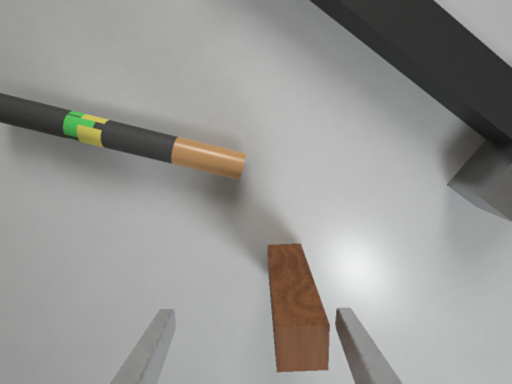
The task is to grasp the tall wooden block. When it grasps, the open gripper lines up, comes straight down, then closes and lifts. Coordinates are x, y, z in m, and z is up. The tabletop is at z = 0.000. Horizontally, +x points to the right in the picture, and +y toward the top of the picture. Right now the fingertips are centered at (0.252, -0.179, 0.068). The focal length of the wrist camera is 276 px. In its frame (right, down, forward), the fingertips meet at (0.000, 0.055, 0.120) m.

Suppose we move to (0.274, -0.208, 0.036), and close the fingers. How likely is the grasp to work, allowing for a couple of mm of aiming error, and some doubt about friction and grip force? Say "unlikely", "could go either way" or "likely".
could go either way

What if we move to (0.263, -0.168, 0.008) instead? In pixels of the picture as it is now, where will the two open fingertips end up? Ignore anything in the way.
(217, 235) and (327, 235)

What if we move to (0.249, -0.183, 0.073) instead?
(165, 333) and (331, 331)

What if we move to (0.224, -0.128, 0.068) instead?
(90, 207) and (272, 206)

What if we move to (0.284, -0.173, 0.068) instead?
(248, 304) and (410, 303)

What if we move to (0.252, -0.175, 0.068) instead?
(174, 308) and (336, 307)

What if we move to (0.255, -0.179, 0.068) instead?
(180, 317) and (341, 316)

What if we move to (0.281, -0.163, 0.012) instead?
(244, 229) and (357, 229)
